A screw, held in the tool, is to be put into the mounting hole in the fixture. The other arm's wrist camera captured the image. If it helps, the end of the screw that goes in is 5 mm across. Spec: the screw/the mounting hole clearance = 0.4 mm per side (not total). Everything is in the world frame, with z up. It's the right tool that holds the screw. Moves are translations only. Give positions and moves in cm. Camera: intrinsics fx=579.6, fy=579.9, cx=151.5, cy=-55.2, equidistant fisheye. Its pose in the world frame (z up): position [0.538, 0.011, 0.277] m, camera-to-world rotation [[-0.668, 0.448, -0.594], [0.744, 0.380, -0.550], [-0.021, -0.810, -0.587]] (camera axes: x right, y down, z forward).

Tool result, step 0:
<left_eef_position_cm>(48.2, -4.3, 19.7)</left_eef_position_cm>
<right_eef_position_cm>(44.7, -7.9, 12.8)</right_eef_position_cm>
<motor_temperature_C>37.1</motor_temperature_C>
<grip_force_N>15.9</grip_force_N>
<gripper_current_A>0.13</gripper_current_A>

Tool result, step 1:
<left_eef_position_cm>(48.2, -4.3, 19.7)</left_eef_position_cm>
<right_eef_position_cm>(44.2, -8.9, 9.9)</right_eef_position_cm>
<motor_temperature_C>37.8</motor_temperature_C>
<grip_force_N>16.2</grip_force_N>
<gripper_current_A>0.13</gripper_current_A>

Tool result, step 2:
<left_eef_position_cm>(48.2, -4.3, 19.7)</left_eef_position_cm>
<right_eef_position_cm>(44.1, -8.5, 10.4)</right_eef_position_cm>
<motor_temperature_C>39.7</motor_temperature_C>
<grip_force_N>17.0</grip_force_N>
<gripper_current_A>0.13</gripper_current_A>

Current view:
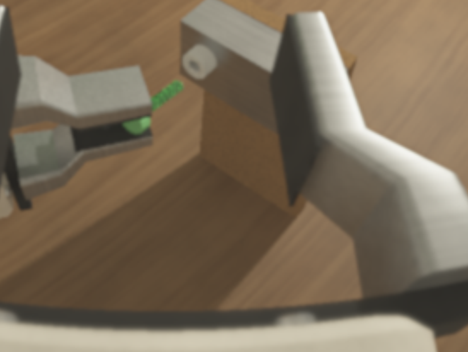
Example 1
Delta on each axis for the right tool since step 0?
(-0.6, -0.6, -2.4)
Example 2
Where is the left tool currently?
(48.2, -4.3, 19.7)
